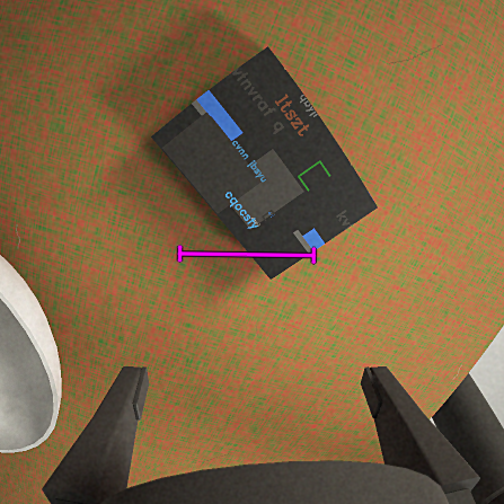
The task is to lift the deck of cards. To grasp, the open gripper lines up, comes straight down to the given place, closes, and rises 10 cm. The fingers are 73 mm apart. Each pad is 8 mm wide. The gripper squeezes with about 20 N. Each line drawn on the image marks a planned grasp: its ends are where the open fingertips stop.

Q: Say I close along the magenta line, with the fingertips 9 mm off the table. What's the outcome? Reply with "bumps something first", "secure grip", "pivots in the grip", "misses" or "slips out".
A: slips out
